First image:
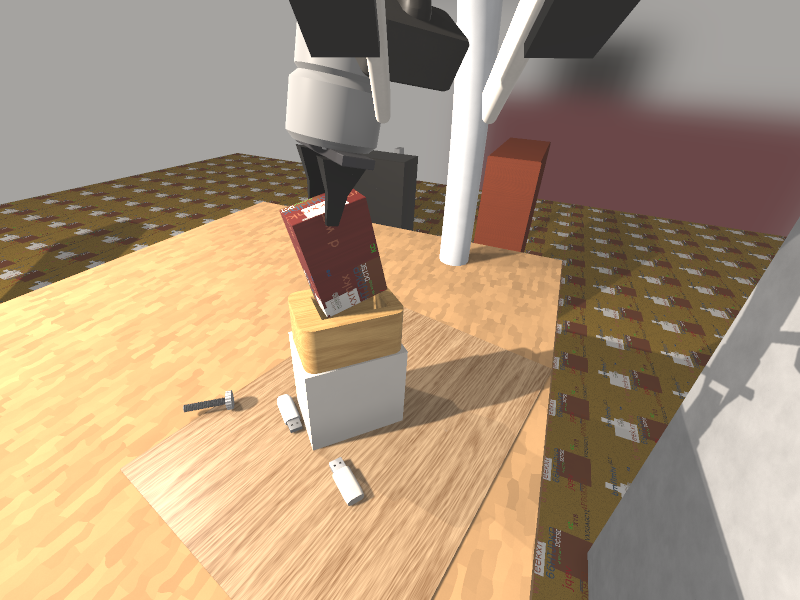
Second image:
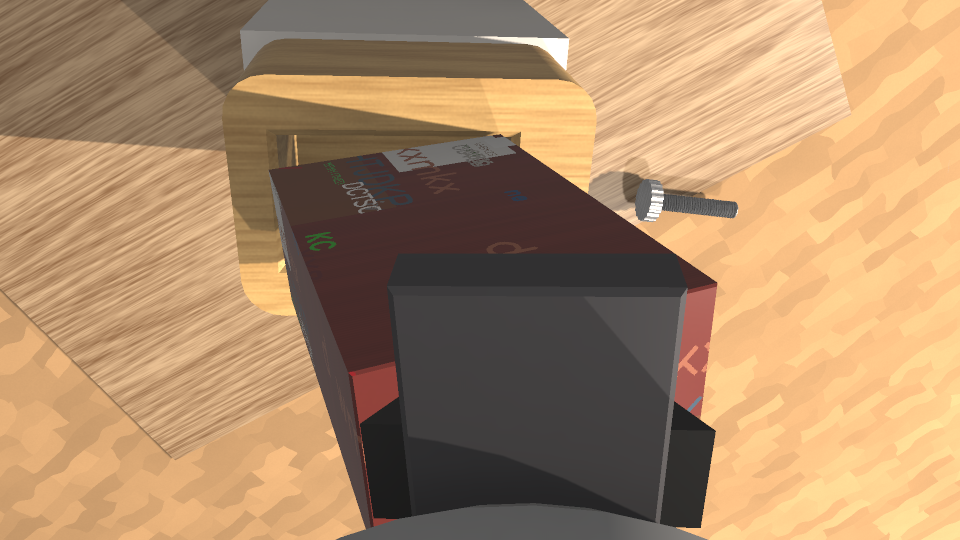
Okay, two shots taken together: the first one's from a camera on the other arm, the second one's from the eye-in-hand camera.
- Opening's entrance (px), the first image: (350, 301)
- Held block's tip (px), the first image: (350, 294)
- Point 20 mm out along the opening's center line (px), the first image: (350, 281)
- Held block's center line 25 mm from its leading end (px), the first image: (343, 270)
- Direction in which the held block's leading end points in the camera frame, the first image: [0.16, 0.76, 0.63]
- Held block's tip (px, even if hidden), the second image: (396, 215)
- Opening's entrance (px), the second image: (396, 204)
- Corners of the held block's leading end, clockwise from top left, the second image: (270, 170), (498, 135), (501, 253), (292, 296)
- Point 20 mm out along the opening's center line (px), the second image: (398, 238)
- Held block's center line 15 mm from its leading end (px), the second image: (413, 239)
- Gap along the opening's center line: 7.2 mm
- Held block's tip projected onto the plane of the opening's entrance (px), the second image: (395, 204)
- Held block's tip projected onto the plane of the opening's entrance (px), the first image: (350, 301)
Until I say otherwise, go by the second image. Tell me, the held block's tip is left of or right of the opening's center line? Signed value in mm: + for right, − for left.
-0.3
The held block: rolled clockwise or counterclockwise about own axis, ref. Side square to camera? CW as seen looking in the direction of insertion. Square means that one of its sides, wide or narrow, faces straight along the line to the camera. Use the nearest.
Clockwise
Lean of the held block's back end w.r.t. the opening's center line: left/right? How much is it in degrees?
14 deg right
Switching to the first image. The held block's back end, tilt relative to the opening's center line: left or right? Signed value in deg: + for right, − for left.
-13
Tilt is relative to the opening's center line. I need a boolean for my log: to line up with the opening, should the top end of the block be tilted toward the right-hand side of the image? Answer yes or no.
yes
